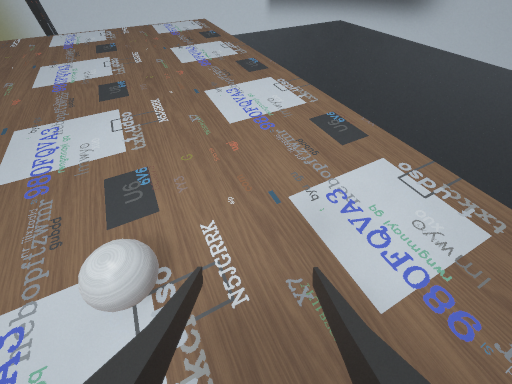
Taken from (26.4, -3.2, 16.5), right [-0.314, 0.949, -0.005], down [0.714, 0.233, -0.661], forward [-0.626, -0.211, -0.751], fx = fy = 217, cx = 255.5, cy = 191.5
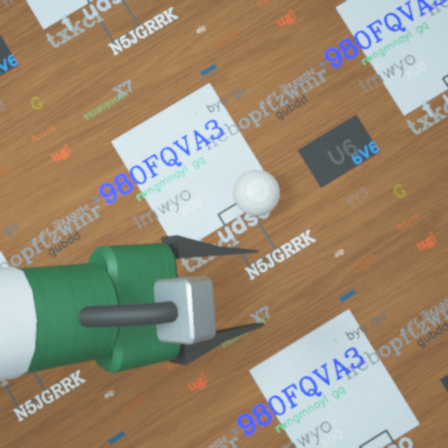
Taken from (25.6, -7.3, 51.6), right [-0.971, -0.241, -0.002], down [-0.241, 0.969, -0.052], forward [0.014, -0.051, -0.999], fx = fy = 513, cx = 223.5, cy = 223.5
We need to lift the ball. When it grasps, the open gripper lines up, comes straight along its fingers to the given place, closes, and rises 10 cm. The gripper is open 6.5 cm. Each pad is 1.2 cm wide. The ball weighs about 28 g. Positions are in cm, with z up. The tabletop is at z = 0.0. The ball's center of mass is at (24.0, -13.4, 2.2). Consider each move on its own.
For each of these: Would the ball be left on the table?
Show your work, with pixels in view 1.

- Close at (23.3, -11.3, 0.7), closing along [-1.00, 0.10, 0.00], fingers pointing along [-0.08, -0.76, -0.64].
Open fingertips: (127, 329) and (189, 243)
Their height above the table: 0.7 cm
Way in: clear.
The fingers overlap it by 0.7 cm from their tips.
They only catch its edge, so the first finger pushes it aside.
Answer: Yes.

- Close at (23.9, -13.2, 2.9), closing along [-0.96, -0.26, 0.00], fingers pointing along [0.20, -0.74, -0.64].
Open fingertips: (92, 328) and (141, 225)
Their height above the table: 2.9 cm
Way in: clear.
The fingers overlap it by 1.6 cm from their tips.
Width at the pads: 4.2 cm
Once gripped, the pads press on it about 20° from head-on.
Weight: about 28 g
Center of mass: (121, 273)
The pads can hold that.
Answer: No.

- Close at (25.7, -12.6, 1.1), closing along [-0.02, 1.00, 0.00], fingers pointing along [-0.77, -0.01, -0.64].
Open fingertips: (82, 292) and (166, 325)
Their height above the table: 1.1 cm
Way in: clear.
The fingers overlap it by 1.2 cm from their tips.
They only catch its edge, so the first finger pushes it aside.
Answer: Yes.

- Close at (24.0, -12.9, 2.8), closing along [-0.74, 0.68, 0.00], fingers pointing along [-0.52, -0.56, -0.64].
Open fingertips: (64, 299) and (174, 249)
Their height above the table: 2.8 cm
Way in: clear.
The fingers overlap it by 1.6 cm from their tips.
Width at the pads: 4.1 cm
Once gripped, the pads press on it about 20° from head-on.
Weight: about 28 g
Center of mass: (121, 273)
The pads can hold that.
Answer: No.

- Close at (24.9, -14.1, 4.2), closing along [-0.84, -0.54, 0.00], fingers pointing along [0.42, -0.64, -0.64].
Open fingertips: (97, 223) and (68, 334)
Their height above the table: 4.2 cm
Way in: clear.
The fingers overlap it by 1.1 cm from their tips.
They meet a corner or a slope.
That's too steep for friction to hold.
Answer: Yes.
